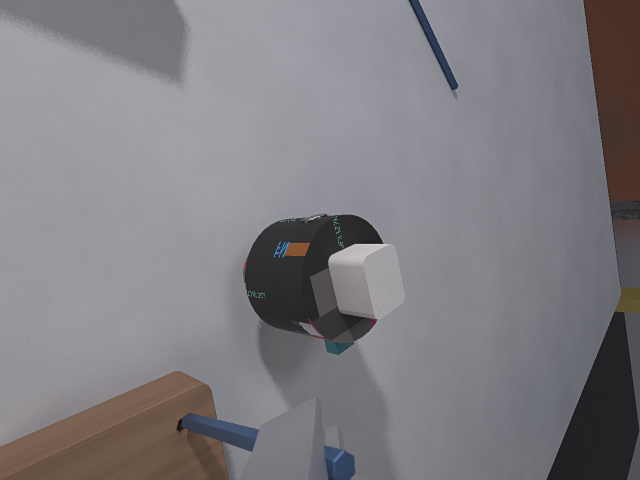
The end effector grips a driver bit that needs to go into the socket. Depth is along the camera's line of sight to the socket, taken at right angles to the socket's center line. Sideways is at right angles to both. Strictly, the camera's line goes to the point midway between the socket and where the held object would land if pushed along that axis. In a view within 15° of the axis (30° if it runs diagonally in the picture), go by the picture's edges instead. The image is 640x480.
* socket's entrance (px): [185, 425]
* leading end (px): [188, 421]
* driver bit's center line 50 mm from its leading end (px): [257, 441]
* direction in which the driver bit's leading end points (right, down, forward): [-0.55, 0.26, 0.79]
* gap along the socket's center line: 3.7 mm
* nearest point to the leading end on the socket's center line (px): [190, 429]
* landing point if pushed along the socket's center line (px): [183, 417]
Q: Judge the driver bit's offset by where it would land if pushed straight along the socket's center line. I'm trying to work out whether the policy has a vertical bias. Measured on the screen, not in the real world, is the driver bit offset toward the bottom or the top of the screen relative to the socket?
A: Top
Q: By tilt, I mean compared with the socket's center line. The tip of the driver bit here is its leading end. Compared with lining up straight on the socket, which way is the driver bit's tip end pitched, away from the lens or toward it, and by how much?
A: Away from the lens, 16°
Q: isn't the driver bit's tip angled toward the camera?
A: no
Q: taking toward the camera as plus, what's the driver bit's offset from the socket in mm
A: +2.3 mm
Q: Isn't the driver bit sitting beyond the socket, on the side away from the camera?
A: No
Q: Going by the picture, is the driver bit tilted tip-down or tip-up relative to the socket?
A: tip-down
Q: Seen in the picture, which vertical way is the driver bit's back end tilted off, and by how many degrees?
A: Up, 5°
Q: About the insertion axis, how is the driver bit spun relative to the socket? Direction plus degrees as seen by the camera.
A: CCW 11°
